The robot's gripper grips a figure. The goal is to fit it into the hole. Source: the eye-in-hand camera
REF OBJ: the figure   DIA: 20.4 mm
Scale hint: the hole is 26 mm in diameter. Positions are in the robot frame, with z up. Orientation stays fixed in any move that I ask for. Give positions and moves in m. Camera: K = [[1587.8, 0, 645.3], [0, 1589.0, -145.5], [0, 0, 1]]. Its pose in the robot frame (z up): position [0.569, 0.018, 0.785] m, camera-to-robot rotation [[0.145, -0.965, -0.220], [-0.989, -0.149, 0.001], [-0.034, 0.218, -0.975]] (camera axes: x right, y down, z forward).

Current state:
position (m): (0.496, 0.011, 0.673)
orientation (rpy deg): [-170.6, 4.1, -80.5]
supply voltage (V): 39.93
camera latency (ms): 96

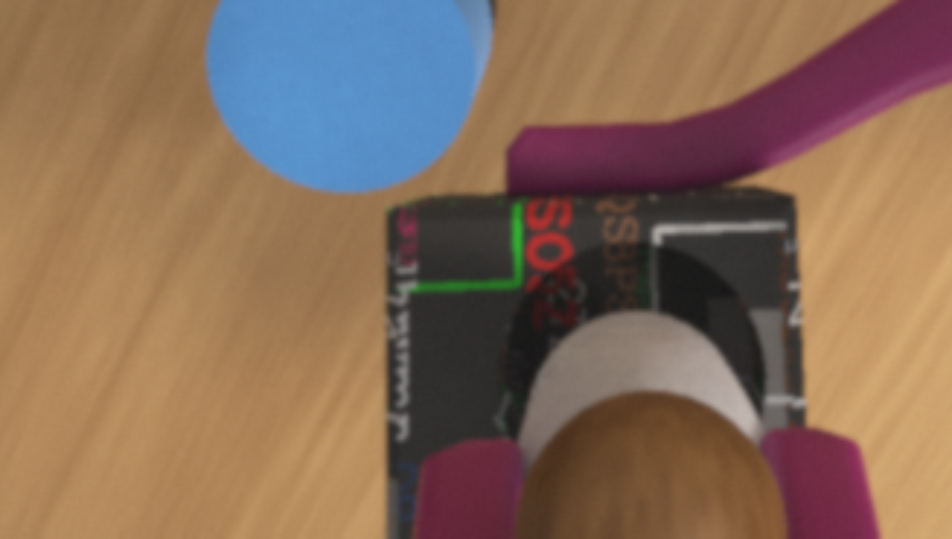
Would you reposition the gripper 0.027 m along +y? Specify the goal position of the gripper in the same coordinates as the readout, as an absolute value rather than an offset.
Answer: (0.496, 0.038, 0.673)

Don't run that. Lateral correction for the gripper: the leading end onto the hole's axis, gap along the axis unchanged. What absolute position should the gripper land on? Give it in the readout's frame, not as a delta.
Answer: (0.499, 0.012, 0.672)
